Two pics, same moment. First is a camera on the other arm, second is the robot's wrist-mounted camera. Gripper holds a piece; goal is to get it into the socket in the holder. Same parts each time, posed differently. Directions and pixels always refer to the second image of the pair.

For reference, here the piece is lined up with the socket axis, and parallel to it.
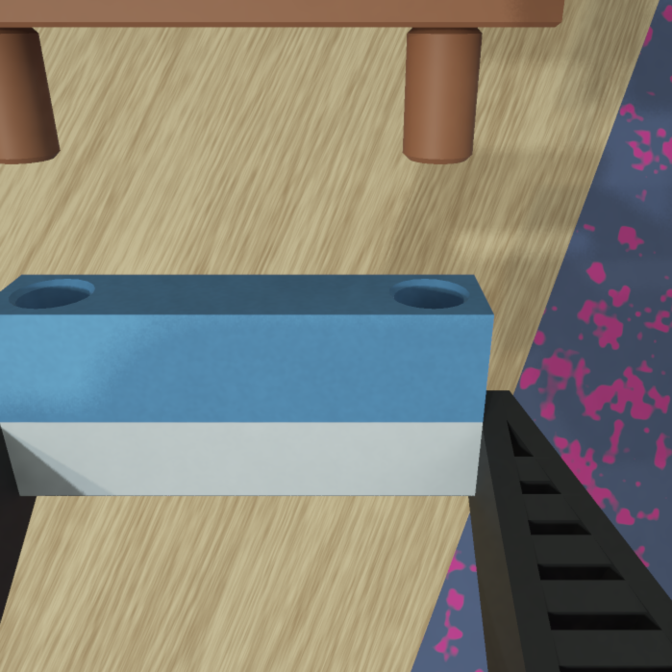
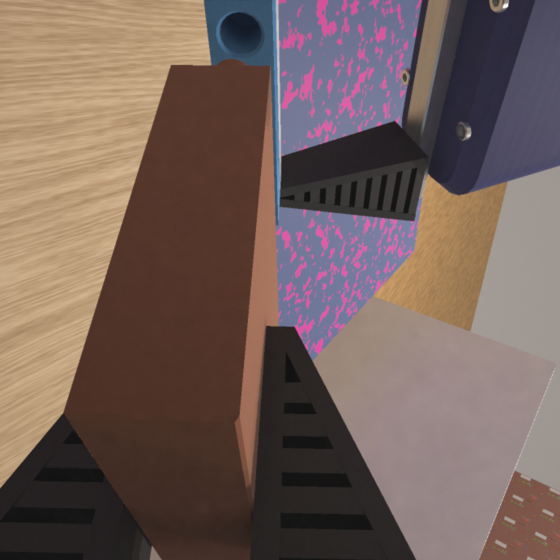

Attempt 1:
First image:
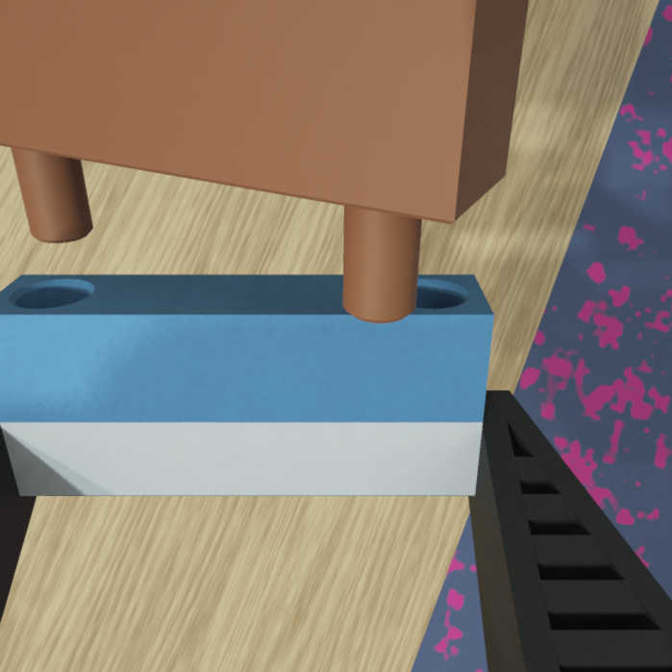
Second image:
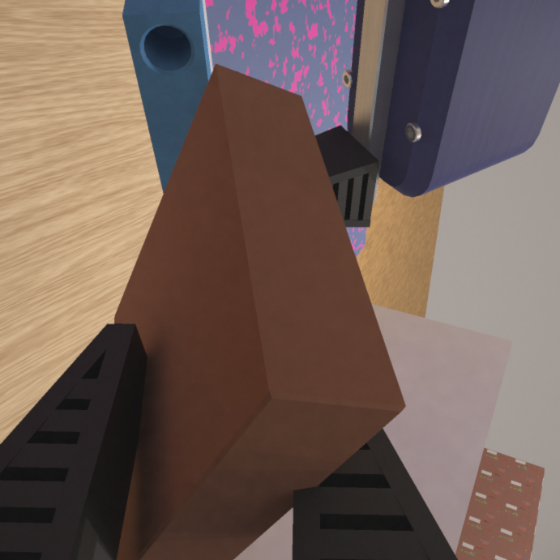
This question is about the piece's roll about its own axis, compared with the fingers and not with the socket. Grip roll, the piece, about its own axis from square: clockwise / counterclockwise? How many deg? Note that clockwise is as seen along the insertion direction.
27 deg clockwise
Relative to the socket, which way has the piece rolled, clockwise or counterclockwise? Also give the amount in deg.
27 deg clockwise
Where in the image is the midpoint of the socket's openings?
[186, 154]

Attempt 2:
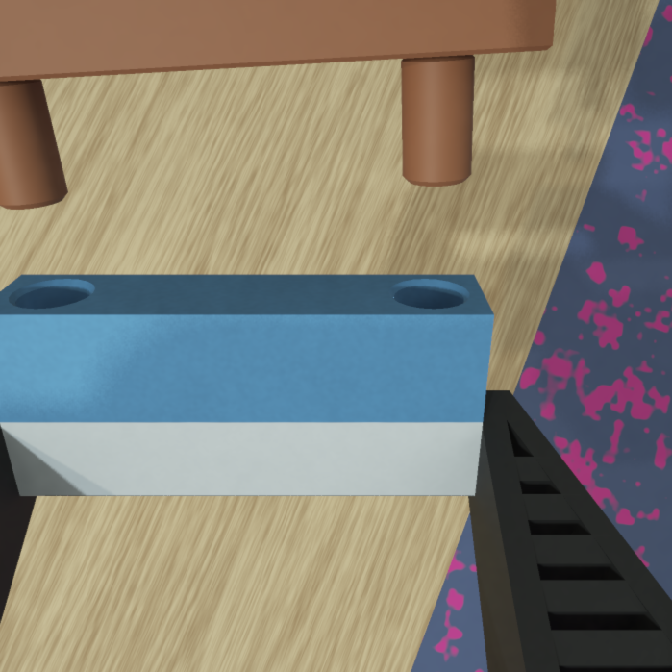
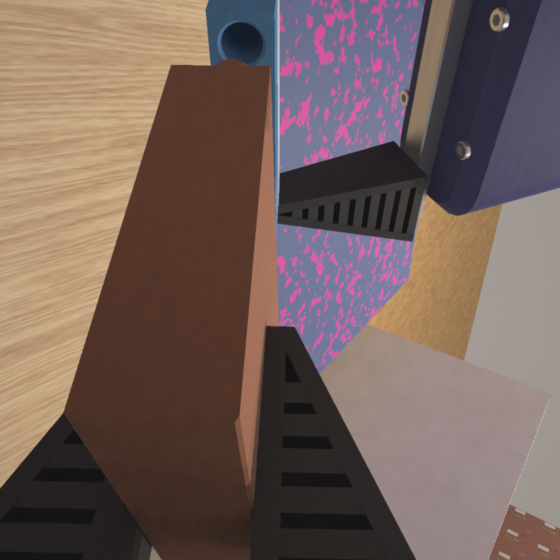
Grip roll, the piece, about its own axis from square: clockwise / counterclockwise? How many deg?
0 deg
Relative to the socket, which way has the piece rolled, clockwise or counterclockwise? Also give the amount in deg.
1 deg counterclockwise
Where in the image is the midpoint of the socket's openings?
[246, 144]
